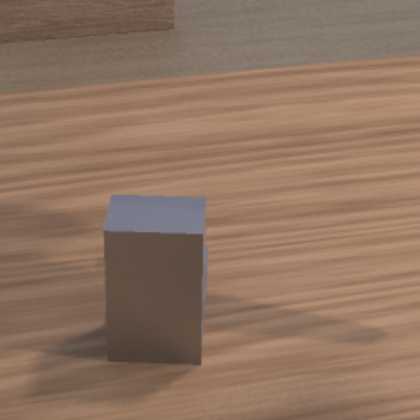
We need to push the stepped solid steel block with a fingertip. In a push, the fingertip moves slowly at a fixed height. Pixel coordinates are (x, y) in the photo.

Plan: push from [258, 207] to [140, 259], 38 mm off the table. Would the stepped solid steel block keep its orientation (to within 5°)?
No
